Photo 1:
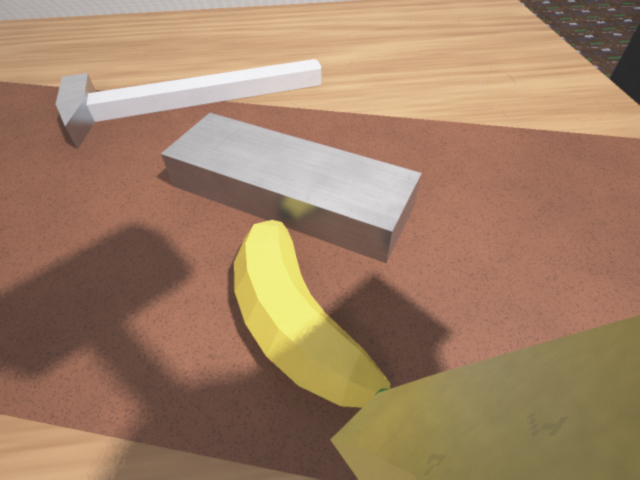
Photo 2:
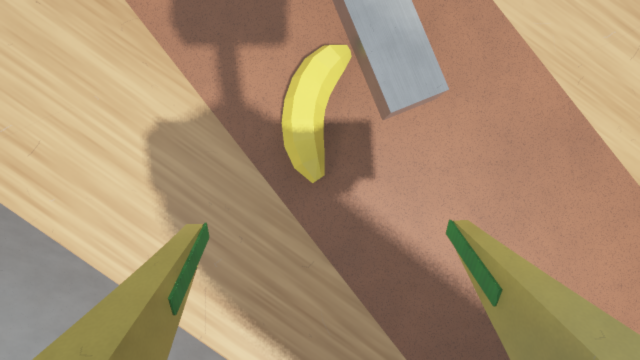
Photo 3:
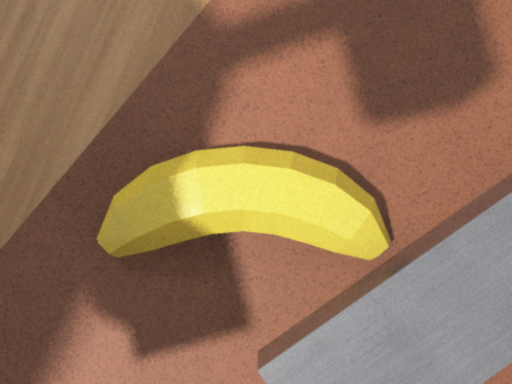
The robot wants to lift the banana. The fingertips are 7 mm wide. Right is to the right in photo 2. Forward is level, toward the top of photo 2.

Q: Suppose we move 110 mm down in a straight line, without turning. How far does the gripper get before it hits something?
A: All the way
